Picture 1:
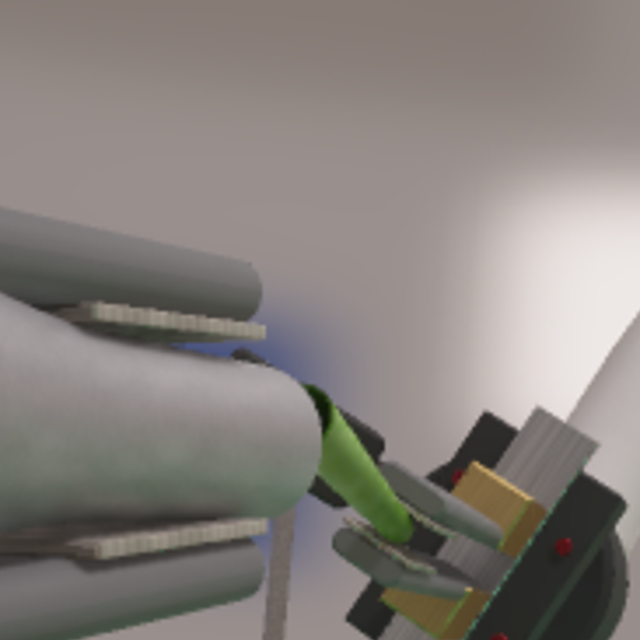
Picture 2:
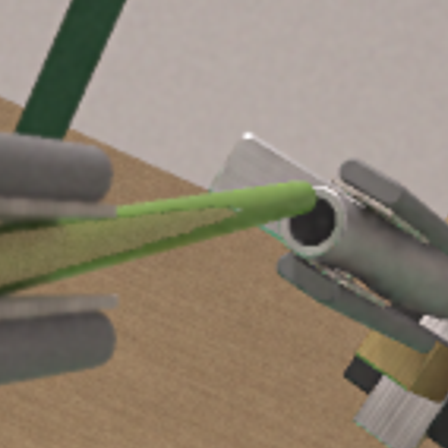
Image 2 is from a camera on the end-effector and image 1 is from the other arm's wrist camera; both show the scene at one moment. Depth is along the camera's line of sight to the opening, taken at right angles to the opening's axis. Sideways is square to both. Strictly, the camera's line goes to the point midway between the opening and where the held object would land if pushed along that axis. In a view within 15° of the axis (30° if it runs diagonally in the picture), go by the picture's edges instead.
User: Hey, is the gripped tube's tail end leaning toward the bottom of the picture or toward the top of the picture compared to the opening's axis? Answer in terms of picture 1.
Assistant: Down
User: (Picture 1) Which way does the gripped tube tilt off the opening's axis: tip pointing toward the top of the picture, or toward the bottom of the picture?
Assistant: Up
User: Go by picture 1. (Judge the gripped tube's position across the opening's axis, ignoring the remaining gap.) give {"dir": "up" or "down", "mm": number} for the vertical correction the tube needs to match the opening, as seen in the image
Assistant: {"dir": "down", "mm": 4}
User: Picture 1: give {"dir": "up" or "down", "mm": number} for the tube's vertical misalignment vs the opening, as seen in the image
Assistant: {"dir": "up", "mm": 4}
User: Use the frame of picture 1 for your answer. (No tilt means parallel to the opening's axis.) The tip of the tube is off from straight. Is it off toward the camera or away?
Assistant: toward
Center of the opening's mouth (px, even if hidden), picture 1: x=253, y=444
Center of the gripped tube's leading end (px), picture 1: x=302, y=415
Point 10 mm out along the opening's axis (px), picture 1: x=296, y=448
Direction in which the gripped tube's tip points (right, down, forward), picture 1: [-0.16, -0.15, -0.98]
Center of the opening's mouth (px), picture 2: x=311, y=221
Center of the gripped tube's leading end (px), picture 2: x=300, y=197
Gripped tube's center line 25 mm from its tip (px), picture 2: x=275, y=202
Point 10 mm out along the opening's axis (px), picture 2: x=293, y=212
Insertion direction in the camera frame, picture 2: [0.57, 0.15, 0.81]
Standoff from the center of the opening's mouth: 11 mm
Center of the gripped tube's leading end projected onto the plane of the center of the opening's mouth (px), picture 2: x=320, y=206
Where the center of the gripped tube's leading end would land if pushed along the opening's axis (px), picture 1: x=255, y=408
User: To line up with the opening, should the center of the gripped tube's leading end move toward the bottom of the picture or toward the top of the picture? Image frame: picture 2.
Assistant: Down
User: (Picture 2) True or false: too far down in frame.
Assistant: False
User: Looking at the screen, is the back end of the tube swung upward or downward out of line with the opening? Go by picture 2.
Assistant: downward
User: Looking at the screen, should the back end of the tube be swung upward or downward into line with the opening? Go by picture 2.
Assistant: upward
